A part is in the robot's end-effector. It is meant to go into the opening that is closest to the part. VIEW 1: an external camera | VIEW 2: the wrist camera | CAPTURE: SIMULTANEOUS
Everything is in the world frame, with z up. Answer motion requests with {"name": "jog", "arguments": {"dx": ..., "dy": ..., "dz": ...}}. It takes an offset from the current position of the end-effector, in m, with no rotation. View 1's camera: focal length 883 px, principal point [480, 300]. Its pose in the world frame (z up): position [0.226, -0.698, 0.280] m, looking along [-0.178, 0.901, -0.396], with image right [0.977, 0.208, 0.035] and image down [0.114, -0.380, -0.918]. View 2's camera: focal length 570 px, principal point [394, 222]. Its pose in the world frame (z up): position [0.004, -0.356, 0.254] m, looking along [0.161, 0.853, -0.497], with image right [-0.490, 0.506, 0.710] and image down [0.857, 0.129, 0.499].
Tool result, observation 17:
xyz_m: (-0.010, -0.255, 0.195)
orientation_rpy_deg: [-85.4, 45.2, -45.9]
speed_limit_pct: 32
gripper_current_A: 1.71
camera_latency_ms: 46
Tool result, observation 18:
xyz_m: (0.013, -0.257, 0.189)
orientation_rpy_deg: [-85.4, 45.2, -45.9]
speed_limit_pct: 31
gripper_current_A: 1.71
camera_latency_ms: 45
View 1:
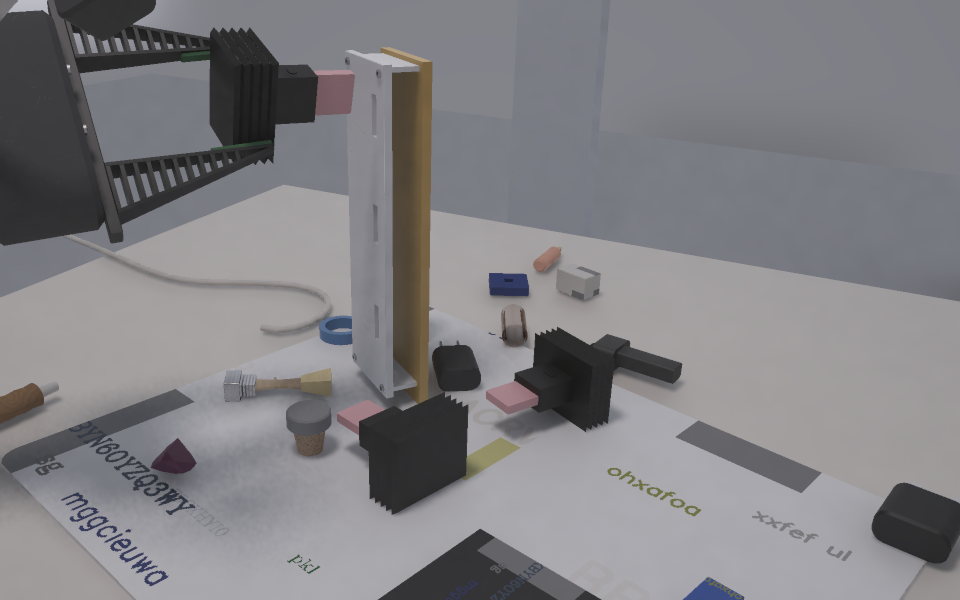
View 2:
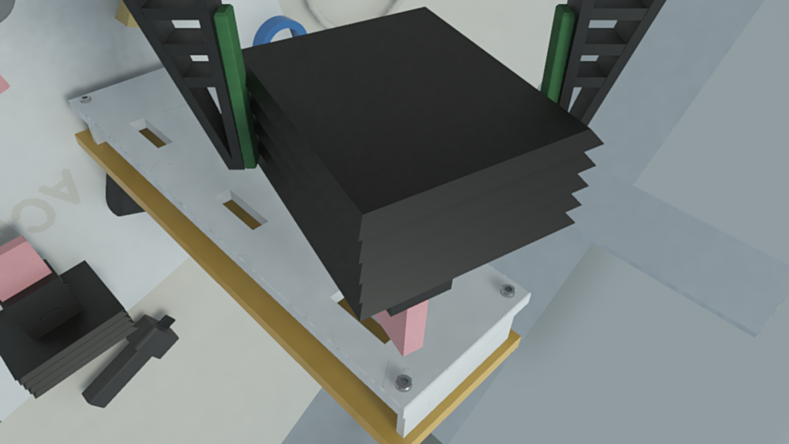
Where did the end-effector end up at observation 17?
(-0.010, -0.255, 0.195)
